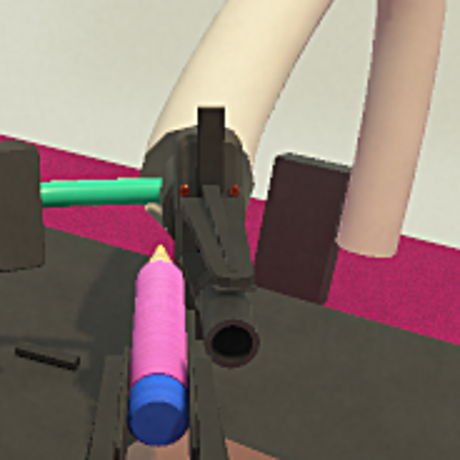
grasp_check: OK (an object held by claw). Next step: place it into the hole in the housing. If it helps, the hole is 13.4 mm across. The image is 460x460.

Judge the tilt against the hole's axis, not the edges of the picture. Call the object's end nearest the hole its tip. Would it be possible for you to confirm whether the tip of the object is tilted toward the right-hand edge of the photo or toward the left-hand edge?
It is tilted toward the right-hand edge.
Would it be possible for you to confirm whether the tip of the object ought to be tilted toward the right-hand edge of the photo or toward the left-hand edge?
It ought to be tilted toward the left-hand edge.
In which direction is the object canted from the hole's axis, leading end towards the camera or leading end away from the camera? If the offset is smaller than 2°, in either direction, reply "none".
none
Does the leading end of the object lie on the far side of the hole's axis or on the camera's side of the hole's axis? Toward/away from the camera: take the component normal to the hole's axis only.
camera's side
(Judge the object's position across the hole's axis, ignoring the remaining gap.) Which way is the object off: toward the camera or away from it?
Toward the camera, 38.1 mm.
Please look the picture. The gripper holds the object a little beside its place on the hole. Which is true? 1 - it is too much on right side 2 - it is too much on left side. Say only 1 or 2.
2
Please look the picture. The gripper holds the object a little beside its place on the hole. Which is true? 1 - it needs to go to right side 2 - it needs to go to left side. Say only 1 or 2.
1
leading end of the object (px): [160, 247]
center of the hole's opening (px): [232, 344]
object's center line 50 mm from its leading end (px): [159, 324]
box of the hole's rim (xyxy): [211, 325, 252, 362]
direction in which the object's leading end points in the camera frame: [-0.01, -0.47, 0.88]
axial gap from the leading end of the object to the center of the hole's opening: 5.6 mm
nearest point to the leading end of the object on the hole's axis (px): [233, 352]
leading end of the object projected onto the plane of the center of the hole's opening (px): [160, 240]
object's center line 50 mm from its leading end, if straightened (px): [164, 322]
